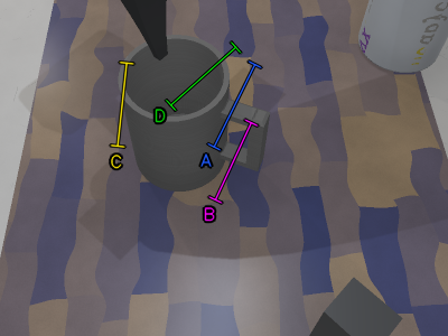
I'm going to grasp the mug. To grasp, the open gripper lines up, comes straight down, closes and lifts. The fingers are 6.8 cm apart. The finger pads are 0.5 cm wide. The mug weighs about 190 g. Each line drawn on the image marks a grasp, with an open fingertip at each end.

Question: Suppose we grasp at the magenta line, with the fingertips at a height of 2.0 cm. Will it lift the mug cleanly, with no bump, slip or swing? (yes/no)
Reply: yes
